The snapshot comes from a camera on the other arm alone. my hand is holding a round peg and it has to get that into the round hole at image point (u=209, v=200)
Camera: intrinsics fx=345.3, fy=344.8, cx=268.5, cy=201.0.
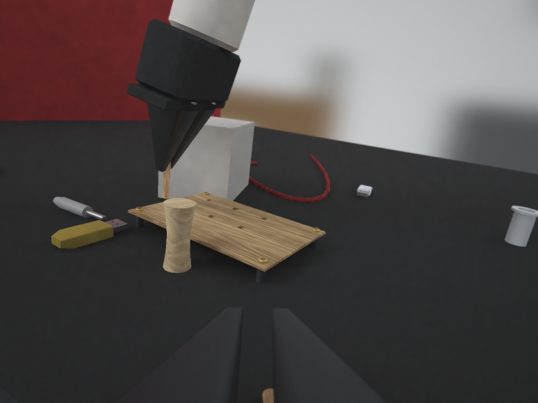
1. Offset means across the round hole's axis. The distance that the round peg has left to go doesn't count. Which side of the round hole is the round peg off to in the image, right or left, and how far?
Left, 33 mm
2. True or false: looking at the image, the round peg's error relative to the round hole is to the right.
False
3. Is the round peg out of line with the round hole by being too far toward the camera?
Yes
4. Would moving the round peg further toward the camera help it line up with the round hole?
No
